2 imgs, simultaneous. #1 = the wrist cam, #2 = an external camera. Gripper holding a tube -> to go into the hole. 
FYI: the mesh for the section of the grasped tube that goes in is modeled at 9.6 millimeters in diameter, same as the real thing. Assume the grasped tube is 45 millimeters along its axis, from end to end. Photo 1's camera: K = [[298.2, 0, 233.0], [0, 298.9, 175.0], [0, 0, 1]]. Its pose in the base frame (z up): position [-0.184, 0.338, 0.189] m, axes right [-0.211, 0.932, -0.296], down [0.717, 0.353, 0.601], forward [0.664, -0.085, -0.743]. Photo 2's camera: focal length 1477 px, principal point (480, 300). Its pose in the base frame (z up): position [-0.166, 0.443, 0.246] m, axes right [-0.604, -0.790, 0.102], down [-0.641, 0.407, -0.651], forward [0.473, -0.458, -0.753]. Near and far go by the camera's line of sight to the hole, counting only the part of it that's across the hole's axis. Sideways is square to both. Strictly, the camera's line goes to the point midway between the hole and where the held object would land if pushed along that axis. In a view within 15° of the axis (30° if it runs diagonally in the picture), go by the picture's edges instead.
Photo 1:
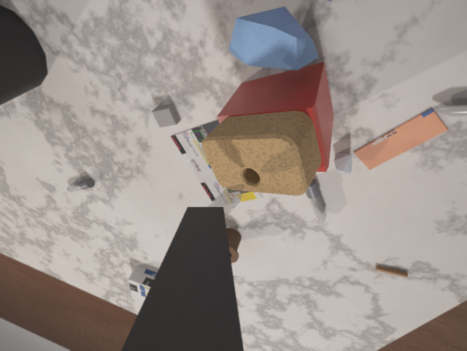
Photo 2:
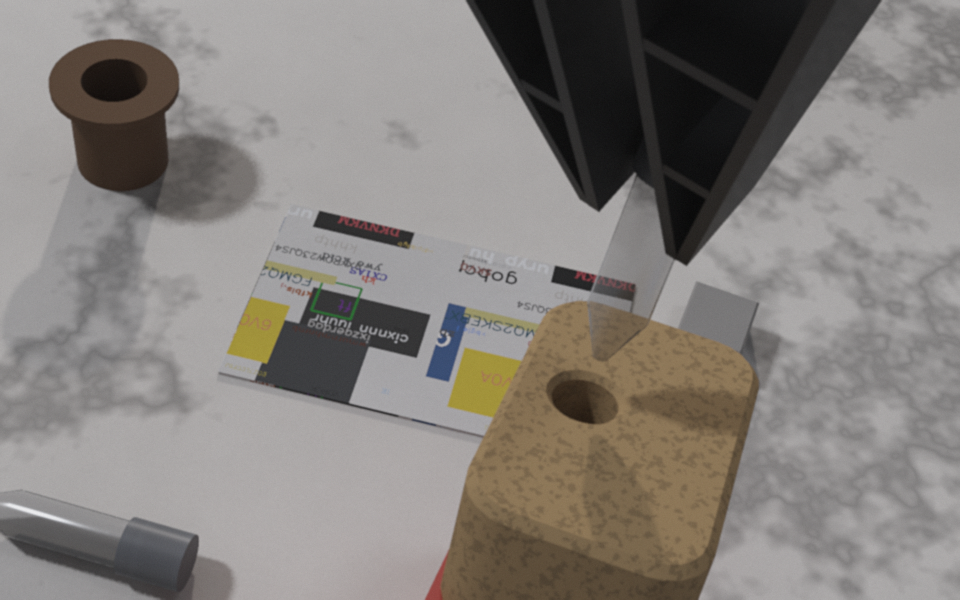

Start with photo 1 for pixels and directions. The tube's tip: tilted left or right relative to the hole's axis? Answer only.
right

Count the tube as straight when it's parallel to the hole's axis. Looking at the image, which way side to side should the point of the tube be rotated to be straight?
Left

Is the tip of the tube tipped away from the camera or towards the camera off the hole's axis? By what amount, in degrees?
0°

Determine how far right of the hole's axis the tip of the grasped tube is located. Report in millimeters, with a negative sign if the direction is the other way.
-0.7

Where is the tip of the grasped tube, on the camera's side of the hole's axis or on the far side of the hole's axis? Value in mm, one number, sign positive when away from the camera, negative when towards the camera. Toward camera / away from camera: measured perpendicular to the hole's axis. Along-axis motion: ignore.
0.3
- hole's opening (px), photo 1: (250, 177)
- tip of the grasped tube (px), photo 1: (242, 185)
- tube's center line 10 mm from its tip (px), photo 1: (231, 196)
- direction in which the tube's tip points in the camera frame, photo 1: [0.57, -0.54, 0.62]
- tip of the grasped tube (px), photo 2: (600, 356)
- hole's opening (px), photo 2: (586, 396)
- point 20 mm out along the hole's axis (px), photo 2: (616, 292)
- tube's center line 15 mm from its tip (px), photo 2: (632, 276)
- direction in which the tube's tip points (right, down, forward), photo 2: [-0.27, 0.80, 0.54]
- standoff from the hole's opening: 7.5 mm
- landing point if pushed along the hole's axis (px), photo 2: (589, 394)
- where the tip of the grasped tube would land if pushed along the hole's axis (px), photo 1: (249, 176)

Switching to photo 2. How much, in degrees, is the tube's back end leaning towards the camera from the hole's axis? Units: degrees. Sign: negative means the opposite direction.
-4

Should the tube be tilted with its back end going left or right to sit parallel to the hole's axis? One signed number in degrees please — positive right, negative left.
-5

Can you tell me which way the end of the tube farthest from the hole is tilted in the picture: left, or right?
Right
